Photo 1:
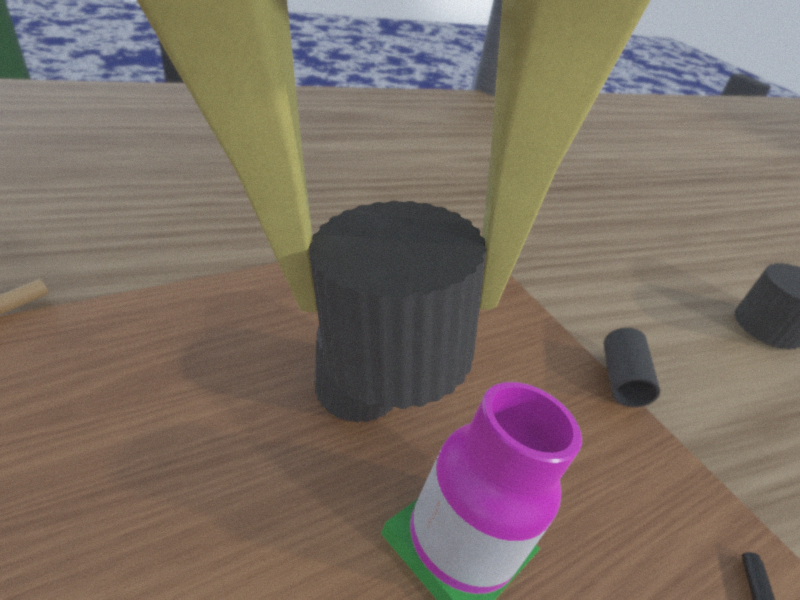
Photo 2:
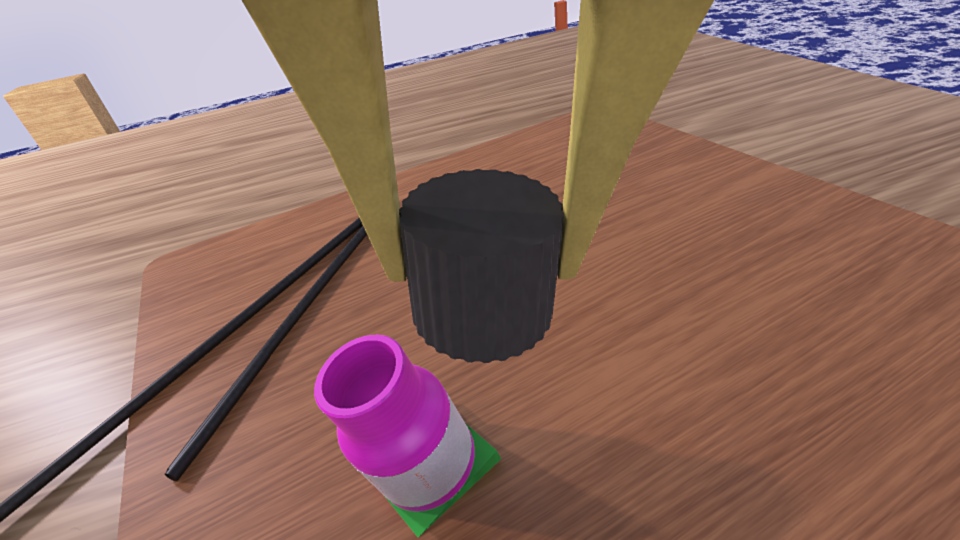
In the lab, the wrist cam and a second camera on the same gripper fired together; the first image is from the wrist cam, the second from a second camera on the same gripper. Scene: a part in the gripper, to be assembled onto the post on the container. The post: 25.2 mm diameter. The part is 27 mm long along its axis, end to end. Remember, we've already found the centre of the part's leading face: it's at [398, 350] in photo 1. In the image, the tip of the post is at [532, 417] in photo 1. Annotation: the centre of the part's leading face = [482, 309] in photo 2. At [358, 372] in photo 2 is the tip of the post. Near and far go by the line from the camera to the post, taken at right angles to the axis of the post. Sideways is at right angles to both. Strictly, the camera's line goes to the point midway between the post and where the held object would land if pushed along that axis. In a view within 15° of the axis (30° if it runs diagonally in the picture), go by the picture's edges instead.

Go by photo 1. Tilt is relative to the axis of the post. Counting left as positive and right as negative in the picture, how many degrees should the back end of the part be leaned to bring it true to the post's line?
-12°
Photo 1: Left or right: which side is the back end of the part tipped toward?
Left
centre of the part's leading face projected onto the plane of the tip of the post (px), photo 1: [383, 394]
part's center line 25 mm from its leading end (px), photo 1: [397, 253]
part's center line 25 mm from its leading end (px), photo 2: [481, 217]
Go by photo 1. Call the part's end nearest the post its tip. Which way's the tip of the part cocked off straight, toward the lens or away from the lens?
Away
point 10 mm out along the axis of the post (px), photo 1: [549, 388]
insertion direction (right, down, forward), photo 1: [-0.26, 0.80, 0.54]
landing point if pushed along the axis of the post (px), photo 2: [496, 343]
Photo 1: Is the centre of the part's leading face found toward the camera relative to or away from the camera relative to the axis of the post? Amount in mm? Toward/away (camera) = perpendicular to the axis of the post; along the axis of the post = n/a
toward, 15.8 mm
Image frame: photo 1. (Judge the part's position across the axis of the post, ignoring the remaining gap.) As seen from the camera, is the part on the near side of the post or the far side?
near
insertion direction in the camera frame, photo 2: [0.27, 0.69, 0.67]
